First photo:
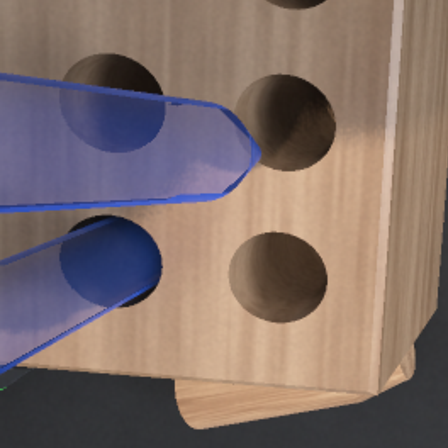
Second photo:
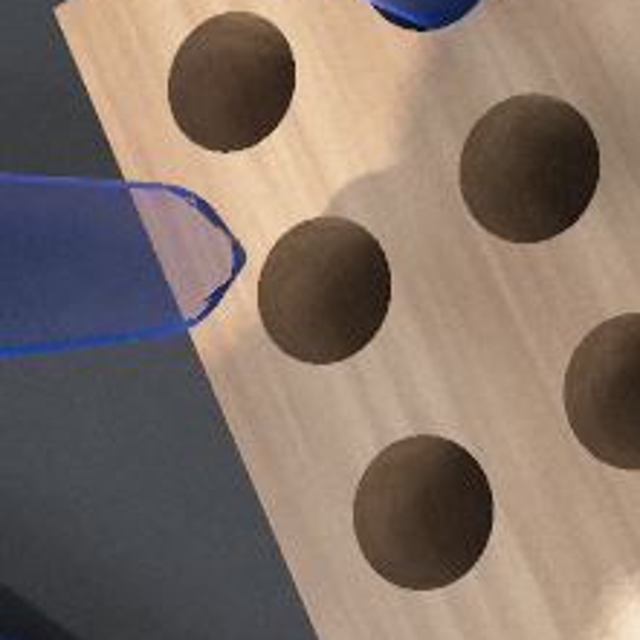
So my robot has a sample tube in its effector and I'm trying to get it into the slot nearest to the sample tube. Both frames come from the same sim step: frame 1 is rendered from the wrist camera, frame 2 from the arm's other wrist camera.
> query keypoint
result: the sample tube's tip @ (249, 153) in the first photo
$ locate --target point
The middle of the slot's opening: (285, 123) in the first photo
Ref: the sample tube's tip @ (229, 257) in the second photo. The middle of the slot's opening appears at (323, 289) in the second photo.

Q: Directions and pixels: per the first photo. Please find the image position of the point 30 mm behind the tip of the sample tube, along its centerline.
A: (92, 146)
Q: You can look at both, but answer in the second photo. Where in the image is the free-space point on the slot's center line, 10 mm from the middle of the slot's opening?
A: (255, 283)
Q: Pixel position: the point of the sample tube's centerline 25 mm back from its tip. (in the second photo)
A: (44, 263)
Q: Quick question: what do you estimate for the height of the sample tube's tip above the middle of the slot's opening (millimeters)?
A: 12 mm
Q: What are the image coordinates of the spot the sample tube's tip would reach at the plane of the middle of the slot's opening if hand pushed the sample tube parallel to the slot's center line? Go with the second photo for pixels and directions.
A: (313, 267)
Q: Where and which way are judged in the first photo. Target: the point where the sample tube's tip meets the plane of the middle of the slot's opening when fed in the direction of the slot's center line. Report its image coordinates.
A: (284, 140)
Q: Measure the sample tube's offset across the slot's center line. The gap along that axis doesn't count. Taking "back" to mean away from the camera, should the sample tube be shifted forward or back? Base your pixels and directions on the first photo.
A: forward
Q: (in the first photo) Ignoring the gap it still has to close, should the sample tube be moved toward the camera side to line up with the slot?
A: Yes
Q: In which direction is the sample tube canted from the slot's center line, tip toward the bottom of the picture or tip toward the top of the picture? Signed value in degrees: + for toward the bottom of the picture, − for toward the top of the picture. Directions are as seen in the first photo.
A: 12
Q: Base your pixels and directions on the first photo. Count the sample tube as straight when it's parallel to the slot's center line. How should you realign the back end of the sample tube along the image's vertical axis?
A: Tilt it down
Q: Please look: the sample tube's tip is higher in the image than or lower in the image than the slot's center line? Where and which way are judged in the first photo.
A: Lower
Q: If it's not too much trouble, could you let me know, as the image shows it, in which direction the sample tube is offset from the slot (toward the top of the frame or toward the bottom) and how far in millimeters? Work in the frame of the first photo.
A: Toward the bottom of the frame, 2 mm
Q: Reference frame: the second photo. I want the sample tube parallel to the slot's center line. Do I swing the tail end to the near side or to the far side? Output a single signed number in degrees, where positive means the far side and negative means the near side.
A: 11
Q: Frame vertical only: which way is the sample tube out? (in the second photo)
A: Toward the top
